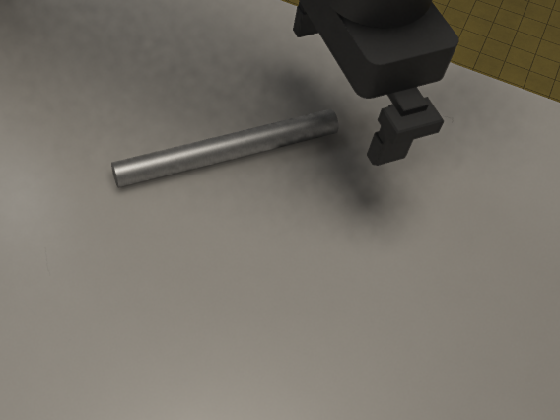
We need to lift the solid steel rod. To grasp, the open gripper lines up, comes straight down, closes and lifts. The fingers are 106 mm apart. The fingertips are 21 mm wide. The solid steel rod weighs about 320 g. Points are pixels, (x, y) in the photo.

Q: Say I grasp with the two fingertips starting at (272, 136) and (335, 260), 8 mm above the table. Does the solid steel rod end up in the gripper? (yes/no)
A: no
